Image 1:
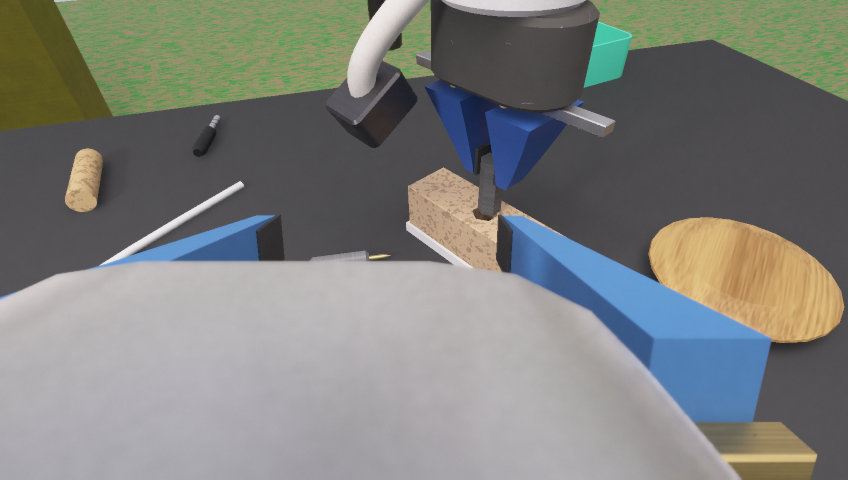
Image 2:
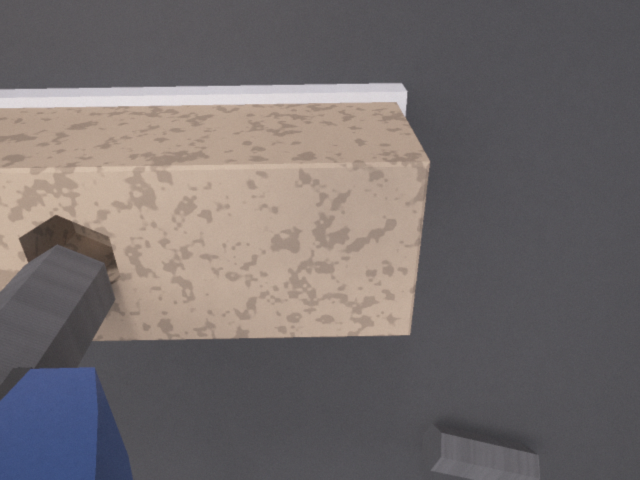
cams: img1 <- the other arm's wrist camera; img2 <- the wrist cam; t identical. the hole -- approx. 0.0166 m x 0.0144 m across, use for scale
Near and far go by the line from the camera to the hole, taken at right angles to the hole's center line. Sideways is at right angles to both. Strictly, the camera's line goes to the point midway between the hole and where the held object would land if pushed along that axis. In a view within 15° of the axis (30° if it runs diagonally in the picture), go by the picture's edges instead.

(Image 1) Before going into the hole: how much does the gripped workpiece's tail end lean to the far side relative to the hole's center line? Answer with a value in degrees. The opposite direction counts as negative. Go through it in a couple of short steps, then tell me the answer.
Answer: Tip at (489, 208)
30 mm back along its center line: (492, 168)
If it were straight, that would be at (492, 168)
The difference has a component of 0.0 px to the far side
At about 0.92 px/mm, that's 0.0 / 0.92 = 0.0 mm
Its tail end leans asin(0.0 / 30) = 0° that way
Answer: 0
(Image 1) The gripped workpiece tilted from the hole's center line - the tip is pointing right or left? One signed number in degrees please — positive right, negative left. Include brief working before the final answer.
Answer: Tip at (489, 208)
30 mm back along its center line: (492, 168)
If it were straight, that would be at (492, 168)
The difference has a component of 0.0 px right
At about 1.7 px/mm, that's 0.0 / 1.7 = 0.0 mm
Its tail end leans asin(0.0 / 30) = 0° that way
Answer: 0
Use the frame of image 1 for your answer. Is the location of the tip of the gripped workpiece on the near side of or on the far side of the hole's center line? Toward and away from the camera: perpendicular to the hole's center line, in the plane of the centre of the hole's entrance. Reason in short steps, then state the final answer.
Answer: Image 1: tip at (489, 208), hole at (484, 213)
Image 2: tip at (71, 282), hole at (71, 259)
Let g be the gap along the axis, d the offset away from image 1's camera, and s the offset to the right in image 1
s ≈ 2.4 mm
In image 1 it looks 2.9 mm out along the axis: 0.79 g + 0.62 d = 2.9
In image 2 it looks 2.2 mm across the axis (right is positive): 0.99 d - 0.13 s = 2.2
Solving: g = 1.7 mm, d = 2.5 mm
Answer: far side
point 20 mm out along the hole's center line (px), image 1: (487, 187)
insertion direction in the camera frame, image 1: [0.02, 0.75, 0.67]
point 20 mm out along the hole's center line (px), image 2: (3, 346)
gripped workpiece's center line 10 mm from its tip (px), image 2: (41, 323)
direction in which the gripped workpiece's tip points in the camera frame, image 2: [-0.01, -0.52, 0.85]
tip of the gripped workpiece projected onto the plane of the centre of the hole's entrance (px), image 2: (75, 276)
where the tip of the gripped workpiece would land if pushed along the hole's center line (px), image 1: (488, 210)
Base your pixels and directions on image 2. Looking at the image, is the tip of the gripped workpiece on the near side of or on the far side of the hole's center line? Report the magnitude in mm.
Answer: far side, 2.7 mm
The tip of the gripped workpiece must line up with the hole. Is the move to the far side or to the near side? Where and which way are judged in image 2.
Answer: near side
